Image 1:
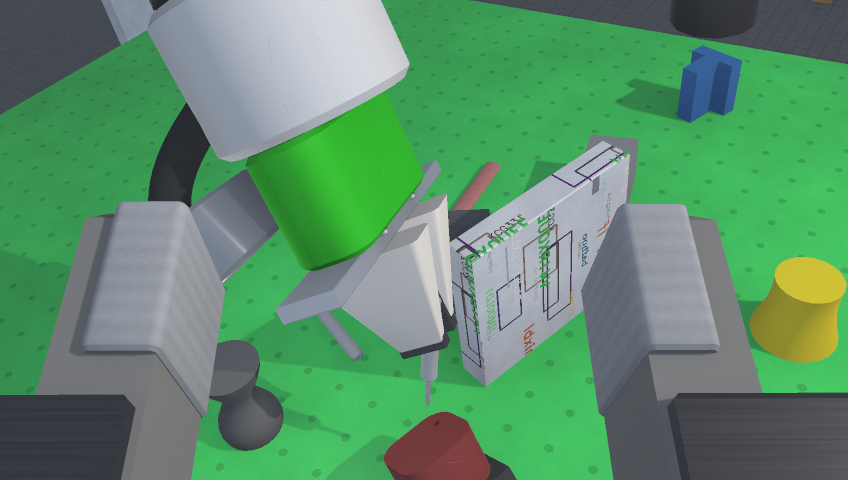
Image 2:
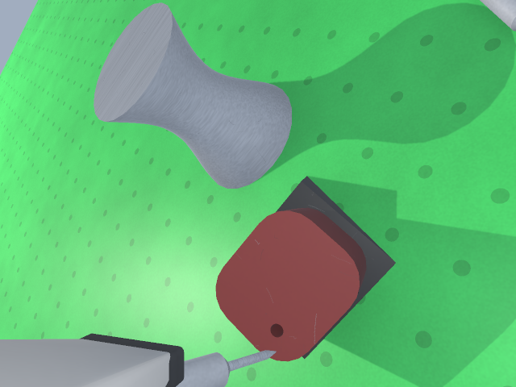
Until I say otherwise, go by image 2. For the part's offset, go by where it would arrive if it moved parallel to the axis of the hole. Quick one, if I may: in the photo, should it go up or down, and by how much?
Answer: Up, 2 mm
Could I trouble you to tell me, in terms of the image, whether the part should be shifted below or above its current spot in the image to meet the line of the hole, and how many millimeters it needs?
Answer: Above, 2 mm
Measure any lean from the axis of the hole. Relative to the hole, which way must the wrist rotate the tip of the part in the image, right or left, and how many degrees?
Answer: Left, 28 degrees
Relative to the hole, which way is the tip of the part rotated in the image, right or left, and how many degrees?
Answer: Right, 28 degrees
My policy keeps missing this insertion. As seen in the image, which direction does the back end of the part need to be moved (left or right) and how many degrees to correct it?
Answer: Right, 28 degrees
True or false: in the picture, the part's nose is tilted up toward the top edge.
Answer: False
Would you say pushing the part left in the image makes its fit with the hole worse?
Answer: No
